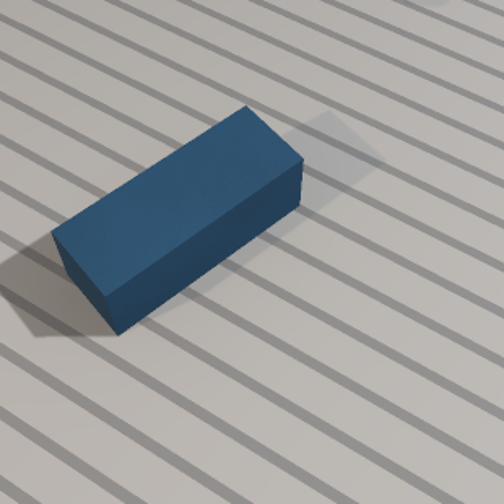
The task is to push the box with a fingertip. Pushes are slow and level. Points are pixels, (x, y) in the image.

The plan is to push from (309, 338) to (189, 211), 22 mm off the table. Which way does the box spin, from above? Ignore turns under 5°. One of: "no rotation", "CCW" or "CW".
no rotation
